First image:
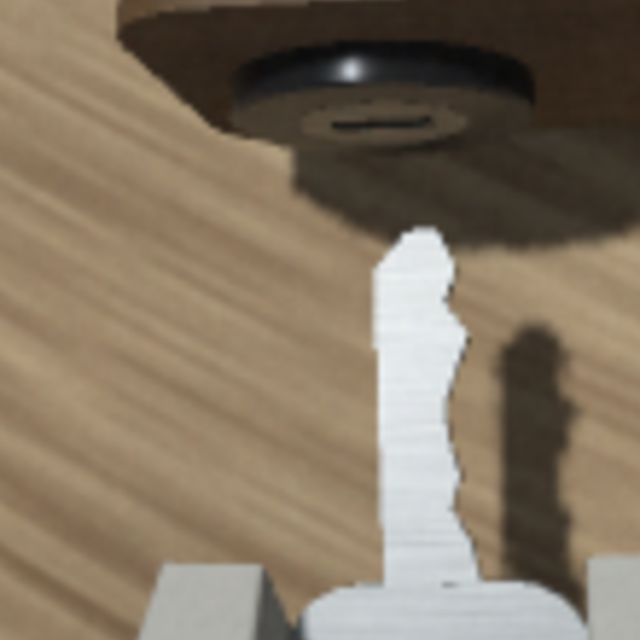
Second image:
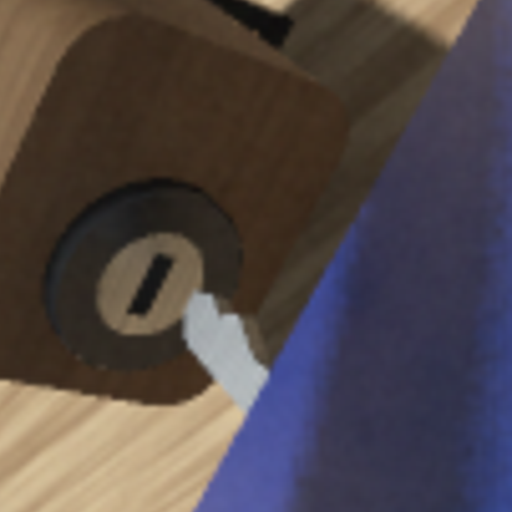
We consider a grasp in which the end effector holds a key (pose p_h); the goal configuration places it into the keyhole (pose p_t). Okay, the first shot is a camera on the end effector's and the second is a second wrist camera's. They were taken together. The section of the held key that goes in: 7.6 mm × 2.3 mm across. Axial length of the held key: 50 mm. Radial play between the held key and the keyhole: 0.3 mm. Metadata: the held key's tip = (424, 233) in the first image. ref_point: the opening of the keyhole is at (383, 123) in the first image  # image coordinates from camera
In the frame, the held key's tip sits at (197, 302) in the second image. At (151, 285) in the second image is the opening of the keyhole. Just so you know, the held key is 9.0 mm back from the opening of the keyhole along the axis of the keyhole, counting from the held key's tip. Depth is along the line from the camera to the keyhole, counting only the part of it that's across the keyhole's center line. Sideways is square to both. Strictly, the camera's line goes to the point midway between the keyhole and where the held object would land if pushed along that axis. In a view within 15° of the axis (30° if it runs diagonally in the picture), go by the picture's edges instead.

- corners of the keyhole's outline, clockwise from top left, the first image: (329, 122), (431, 116), (436, 125), (336, 130)
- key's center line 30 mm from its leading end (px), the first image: (438, 616)
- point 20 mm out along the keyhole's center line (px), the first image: (389, 373)
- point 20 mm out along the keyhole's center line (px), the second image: (230, 379)
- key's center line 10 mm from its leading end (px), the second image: (240, 350)
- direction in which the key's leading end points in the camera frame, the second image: [-0.49, -0.58, 0.65]
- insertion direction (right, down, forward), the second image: [-0.49, -0.58, 0.65]
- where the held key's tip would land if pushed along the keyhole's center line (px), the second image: (163, 263)
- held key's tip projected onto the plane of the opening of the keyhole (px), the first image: (420, 122)
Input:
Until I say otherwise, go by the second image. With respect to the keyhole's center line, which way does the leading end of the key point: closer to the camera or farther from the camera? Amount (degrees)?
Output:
0.0°
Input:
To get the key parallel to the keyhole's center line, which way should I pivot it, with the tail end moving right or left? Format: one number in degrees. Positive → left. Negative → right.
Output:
0.0
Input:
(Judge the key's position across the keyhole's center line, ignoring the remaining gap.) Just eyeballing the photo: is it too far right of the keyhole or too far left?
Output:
It's too far right.
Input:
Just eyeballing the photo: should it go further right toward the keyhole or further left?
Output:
It should go further left.
